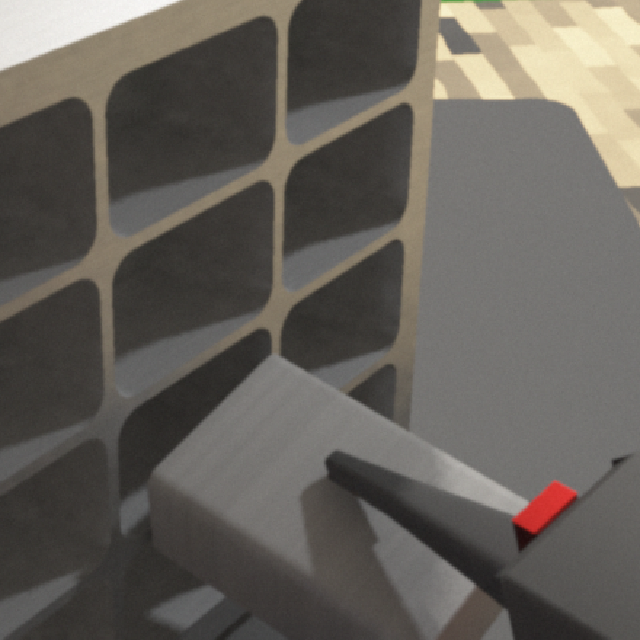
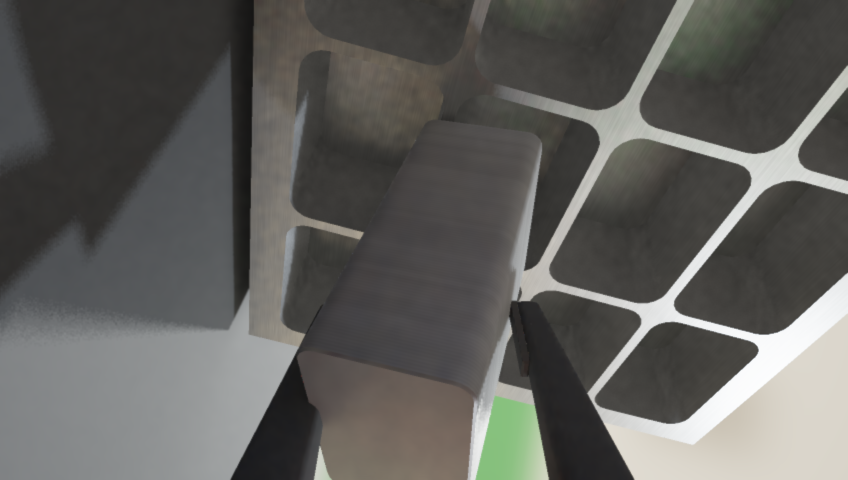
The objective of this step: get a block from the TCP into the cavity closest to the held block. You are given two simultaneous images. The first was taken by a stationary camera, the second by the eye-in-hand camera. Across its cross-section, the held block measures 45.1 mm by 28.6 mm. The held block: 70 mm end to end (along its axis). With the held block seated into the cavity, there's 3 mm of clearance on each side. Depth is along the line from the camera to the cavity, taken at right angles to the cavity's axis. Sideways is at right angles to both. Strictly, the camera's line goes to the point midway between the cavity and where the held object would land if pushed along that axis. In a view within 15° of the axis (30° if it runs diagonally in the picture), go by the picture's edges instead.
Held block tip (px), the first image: (215, 449)
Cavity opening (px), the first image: (199, 431)
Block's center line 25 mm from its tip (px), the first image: (304, 505)
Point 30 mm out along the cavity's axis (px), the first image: (306, 485)
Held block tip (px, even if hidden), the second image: (477, 202)
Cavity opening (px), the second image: (502, 193)
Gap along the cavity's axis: 2.3 mm
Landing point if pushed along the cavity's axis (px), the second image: (477, 196)
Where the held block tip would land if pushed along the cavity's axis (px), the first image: (207, 445)
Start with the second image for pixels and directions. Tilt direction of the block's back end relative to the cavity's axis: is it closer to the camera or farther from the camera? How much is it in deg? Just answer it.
0°
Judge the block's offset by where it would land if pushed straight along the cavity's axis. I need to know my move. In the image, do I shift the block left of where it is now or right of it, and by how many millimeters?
Right of it, 6.2 mm
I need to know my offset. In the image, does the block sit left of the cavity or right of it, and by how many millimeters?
Left of it, 6.2 mm
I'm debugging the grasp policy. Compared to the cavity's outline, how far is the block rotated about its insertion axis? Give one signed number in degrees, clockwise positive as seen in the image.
-14°
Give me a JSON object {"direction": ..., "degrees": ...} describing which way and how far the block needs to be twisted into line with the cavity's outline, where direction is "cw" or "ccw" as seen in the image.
{"direction": "cw", "degrees": 14}
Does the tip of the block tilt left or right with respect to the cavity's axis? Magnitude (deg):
9° right
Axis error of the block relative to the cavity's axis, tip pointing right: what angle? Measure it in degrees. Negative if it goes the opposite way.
9
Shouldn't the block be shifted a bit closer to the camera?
Yes
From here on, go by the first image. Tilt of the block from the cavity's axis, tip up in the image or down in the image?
Up
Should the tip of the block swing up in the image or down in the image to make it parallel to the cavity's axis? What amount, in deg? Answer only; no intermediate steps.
5° down
